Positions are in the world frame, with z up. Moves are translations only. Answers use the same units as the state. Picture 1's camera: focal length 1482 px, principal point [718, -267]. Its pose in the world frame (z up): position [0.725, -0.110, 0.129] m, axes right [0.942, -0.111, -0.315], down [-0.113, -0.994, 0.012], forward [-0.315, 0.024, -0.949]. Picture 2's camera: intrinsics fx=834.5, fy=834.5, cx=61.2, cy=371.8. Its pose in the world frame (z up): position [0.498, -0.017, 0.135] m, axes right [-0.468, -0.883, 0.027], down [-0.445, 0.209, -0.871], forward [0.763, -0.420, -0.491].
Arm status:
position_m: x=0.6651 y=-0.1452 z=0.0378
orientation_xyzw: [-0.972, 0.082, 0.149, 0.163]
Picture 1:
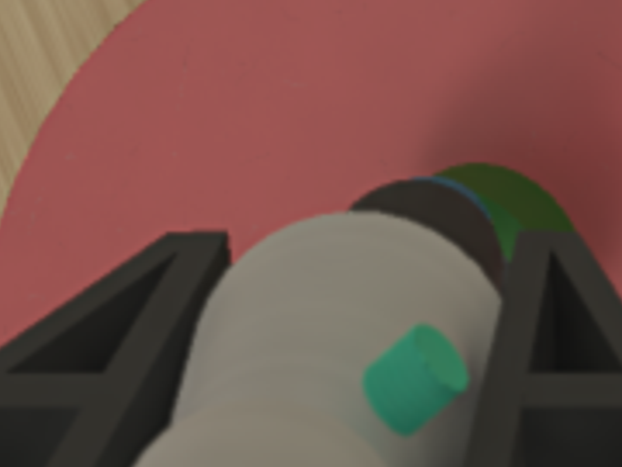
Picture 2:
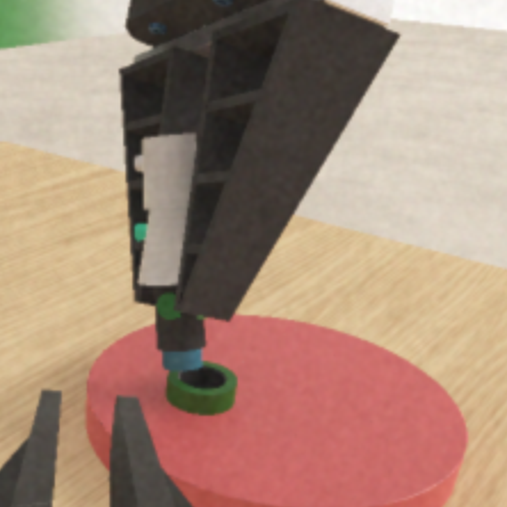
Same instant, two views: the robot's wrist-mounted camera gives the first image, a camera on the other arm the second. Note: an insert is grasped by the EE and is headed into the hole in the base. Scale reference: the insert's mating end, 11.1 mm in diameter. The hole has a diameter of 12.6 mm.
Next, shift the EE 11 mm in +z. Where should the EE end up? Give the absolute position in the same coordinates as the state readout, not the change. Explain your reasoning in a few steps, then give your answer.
Now at x=0.6651 y=-0.1452 z=0.0378
Move by x=0.0000 y=0.0000 z=0.0110
x: 0.6651 + 0.0000 = 0.6651
y: -0.1452 + 0.0000 = -0.1452
z: 0.0378 + 0.0110 = 0.0488
Answer: x=0.6651 y=-0.1452 z=0.0488

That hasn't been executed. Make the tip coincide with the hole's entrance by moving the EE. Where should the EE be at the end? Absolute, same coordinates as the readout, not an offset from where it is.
x=0.6639 y=-0.1517 z=0.0336

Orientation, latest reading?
[-0.972, 0.082, 0.149, 0.163]
